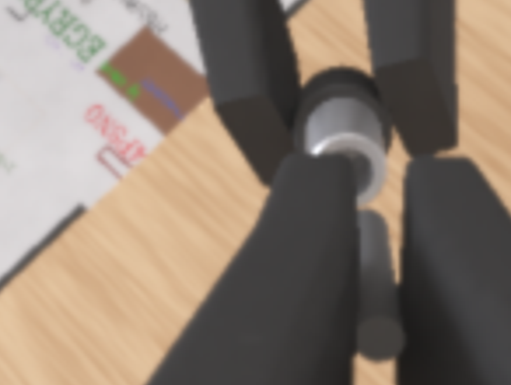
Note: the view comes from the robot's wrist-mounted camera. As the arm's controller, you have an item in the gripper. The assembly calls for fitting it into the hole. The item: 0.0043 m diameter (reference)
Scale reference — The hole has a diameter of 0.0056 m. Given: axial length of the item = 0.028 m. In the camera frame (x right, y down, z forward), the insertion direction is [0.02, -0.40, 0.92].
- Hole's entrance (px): [347, 173]
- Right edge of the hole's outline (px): [373, 170]
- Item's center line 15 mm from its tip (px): [372, 283]
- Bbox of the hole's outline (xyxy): [320, 147, 373, 198]
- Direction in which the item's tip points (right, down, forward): [0.02, -0.40, 0.92]
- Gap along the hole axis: 0.9 cm
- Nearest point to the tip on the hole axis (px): [349, 200]
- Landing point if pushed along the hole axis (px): [363, 200]
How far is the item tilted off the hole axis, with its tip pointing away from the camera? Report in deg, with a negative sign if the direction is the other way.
0.2
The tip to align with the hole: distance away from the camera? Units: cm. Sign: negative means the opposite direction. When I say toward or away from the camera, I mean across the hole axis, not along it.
-0.3
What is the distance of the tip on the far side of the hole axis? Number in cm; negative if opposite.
0.3
